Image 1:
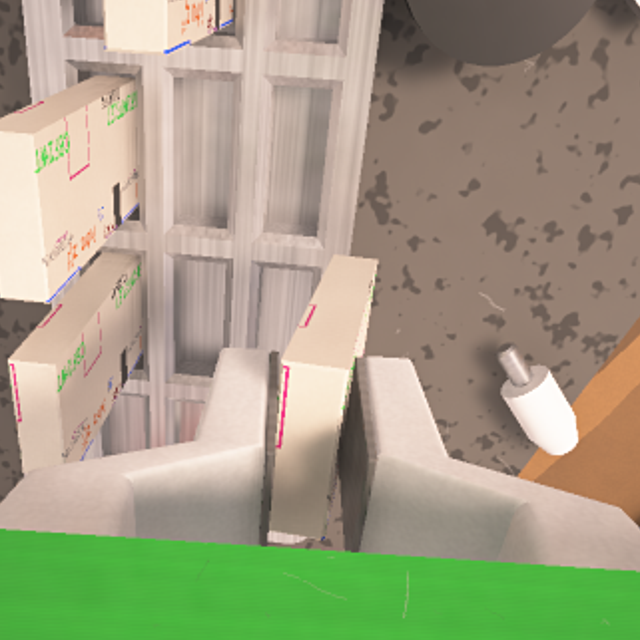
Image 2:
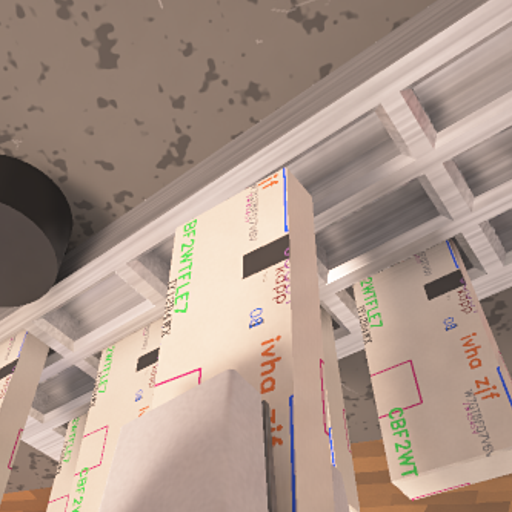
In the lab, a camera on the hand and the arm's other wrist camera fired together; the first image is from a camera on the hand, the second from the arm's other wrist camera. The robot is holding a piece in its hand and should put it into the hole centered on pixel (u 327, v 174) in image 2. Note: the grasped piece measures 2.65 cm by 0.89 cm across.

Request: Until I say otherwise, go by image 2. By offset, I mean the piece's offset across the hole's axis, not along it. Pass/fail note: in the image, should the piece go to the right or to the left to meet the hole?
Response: To the right
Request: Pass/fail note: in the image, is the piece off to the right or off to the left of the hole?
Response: Off to the left
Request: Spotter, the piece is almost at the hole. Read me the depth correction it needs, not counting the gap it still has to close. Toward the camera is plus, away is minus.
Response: -6.8 mm
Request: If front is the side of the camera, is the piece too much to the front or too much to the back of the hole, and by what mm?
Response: Too much to the front, 6.8 mm.
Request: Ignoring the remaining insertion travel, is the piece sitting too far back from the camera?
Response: No.
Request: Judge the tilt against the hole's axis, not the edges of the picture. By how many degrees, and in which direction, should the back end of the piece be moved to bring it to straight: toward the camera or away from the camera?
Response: 7°, toward the camera
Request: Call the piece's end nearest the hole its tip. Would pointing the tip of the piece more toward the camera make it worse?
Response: Yes
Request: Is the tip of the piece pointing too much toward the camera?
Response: Yes
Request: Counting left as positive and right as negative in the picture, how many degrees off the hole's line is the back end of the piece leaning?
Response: 2°
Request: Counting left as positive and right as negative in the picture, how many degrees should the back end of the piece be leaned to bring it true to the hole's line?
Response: -2°
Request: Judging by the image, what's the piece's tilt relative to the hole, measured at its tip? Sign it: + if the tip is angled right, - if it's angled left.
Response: 2°
